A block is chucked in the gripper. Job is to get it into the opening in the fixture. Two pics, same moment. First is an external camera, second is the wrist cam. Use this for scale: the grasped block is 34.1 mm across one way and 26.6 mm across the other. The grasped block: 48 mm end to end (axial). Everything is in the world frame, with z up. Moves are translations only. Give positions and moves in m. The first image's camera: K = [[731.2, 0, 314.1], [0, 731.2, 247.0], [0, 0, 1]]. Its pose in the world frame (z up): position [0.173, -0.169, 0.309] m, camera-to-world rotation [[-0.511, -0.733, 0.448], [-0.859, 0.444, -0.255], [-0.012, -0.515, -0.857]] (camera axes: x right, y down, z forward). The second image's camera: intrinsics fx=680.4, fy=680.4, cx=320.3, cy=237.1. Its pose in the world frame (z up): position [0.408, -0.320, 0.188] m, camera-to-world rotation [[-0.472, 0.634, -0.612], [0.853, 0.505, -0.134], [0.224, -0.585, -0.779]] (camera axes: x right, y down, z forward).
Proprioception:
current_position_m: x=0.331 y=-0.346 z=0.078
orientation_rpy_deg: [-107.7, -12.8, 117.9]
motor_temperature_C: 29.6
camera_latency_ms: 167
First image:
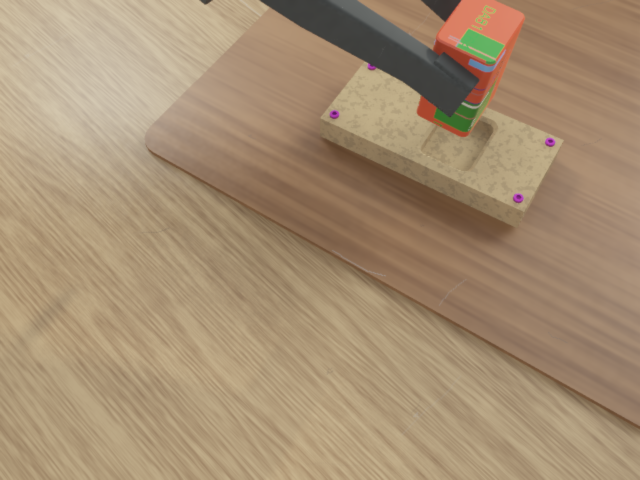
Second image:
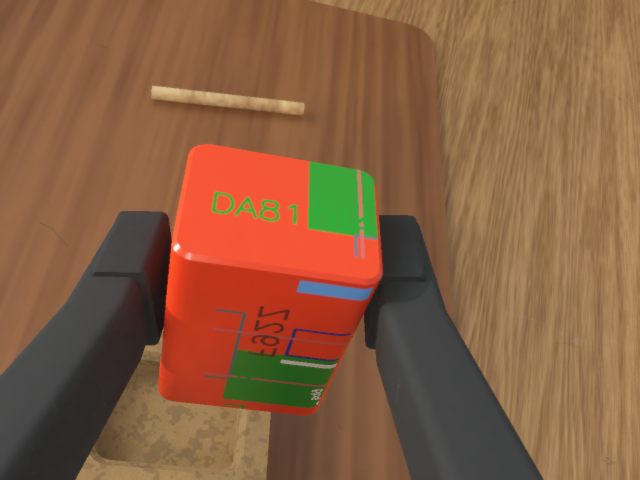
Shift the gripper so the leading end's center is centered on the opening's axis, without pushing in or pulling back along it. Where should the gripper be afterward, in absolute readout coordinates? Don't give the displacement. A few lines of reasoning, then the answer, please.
Now at x=0.331 y=-0.346 z=0.078
Move by x=0.005 y=-0.013 z=0.000
x: 0.331 + 0.005 = 0.336
y: -0.346 - 0.013 = -0.359
z: 0.078 + 0.000 = 0.078
=> x=0.336 y=-0.359 z=0.078
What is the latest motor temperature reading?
29.6 C
